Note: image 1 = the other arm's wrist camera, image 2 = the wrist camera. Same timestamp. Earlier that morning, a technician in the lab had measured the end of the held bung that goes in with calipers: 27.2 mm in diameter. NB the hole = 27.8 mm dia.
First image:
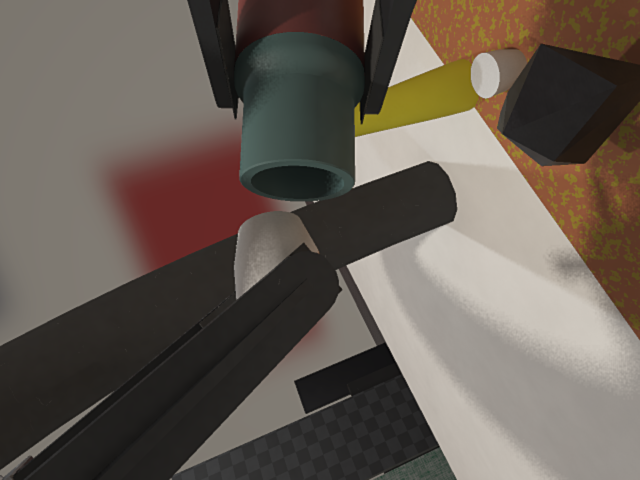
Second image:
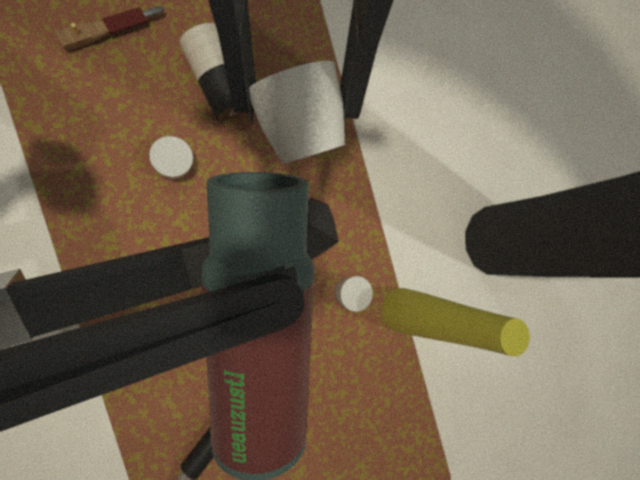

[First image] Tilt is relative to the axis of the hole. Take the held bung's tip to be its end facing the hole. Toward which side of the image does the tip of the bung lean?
Left
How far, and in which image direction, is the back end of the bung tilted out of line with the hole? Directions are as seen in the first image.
12° to the right
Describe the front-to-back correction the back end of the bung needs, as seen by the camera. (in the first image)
Leaning away from the camera
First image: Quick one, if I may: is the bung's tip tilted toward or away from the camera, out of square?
Away
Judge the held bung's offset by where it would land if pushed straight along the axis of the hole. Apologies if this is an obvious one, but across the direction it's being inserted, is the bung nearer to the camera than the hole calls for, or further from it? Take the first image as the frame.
further
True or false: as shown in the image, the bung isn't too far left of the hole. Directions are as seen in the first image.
False
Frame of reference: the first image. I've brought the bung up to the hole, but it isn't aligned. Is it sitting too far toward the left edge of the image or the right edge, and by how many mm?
The left edge, 8.1 mm
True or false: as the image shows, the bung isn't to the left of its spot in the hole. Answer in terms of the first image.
False
